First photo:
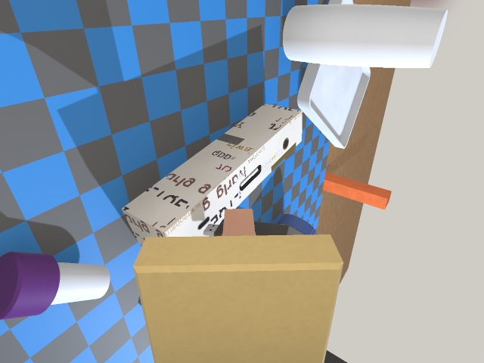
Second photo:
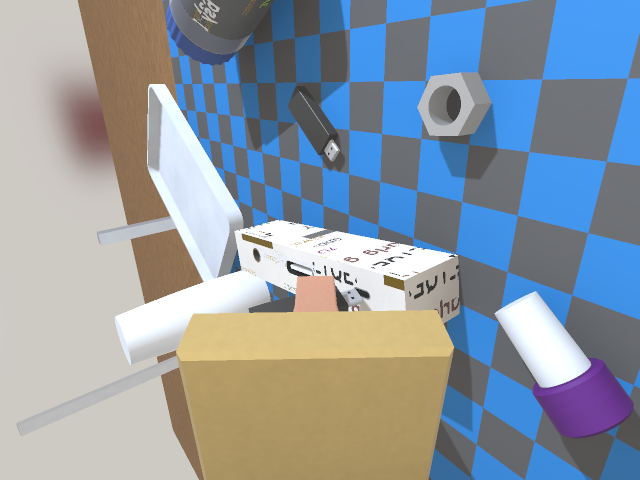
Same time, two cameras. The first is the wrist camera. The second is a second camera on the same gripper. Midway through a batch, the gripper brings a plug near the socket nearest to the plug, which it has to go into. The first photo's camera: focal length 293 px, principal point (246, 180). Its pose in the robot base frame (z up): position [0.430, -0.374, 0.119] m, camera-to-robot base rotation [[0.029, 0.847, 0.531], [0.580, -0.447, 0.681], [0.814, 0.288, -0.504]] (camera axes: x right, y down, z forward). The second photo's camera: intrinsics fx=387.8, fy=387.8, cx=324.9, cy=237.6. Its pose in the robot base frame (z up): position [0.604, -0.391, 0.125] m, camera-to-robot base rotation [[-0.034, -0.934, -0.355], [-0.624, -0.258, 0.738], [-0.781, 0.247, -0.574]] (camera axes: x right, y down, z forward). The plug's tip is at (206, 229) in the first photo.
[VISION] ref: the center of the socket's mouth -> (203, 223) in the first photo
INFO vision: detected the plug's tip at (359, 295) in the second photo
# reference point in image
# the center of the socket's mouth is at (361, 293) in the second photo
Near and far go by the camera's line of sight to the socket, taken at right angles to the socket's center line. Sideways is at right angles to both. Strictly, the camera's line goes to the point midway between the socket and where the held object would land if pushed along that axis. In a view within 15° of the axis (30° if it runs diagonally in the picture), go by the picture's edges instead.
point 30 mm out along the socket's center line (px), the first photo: (251, 246)
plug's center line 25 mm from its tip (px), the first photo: (253, 234)
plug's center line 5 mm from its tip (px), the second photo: (346, 299)
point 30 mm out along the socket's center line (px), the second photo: (299, 321)
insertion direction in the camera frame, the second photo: [0.78, -0.25, 0.57]
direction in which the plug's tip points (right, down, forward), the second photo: [0.94, -0.22, 0.26]
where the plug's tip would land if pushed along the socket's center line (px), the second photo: (365, 292)
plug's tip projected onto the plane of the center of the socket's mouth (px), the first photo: (201, 226)

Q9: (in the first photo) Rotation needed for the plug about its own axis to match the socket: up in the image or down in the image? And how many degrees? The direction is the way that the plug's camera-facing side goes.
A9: down, 13°

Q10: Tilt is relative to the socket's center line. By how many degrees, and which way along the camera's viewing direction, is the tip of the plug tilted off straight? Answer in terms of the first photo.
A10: 9° toward the camera

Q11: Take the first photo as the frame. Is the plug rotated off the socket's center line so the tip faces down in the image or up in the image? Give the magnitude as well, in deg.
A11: down, 18°

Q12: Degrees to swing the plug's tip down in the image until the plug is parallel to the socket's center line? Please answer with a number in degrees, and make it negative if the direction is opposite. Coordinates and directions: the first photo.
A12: -18

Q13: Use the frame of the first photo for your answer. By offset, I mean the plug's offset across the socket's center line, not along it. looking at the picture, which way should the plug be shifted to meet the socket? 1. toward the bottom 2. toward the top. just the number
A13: 2

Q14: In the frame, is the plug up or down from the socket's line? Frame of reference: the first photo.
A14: It's down from the line in the frame.

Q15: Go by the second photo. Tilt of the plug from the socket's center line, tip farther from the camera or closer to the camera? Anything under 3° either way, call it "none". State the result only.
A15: closer

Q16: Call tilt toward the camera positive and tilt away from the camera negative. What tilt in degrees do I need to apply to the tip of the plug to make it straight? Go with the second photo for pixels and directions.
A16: -19°
